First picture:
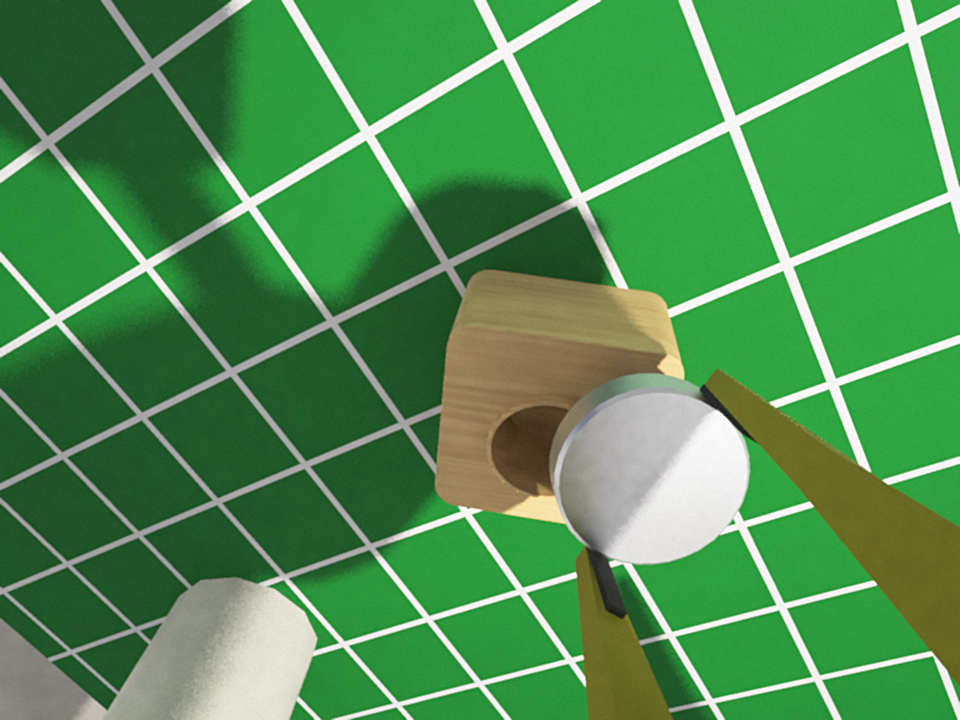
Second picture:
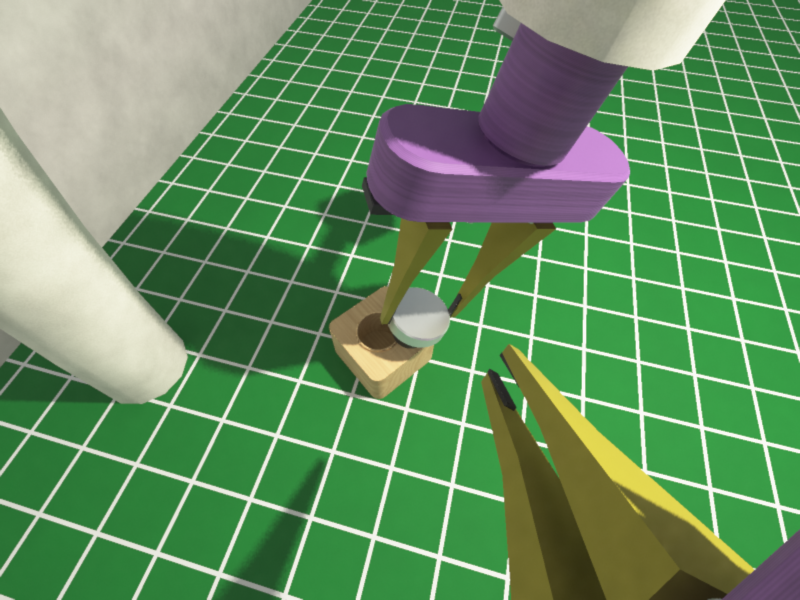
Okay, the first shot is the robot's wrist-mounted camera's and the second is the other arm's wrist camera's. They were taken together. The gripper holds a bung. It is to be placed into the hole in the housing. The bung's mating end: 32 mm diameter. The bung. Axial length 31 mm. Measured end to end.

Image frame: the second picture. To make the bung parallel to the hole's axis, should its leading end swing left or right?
right

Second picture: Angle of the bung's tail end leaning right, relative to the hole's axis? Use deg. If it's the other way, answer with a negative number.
+15

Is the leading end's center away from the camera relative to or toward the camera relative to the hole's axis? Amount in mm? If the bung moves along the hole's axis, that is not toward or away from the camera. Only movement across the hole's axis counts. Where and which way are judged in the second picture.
toward, 5.2 mm

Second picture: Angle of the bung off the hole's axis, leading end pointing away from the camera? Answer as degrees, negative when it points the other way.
-3
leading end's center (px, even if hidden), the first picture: (623, 428)
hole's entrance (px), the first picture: (546, 452)
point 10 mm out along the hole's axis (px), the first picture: (545, 474)
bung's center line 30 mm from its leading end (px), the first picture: (651, 478)
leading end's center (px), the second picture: (408, 334)
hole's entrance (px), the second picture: (378, 330)
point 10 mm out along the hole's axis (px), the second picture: (377, 324)
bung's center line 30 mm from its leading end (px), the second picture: (420, 313)
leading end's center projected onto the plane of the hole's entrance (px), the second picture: (408, 336)
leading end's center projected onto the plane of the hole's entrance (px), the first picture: (622, 421)

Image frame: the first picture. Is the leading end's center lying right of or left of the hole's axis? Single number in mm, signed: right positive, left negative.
+21.0

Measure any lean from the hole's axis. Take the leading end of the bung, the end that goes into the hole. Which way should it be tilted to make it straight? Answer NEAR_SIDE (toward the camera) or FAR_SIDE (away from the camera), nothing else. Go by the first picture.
NEAR_SIDE

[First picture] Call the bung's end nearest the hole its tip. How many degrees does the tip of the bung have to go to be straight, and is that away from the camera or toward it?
12°, toward the camera
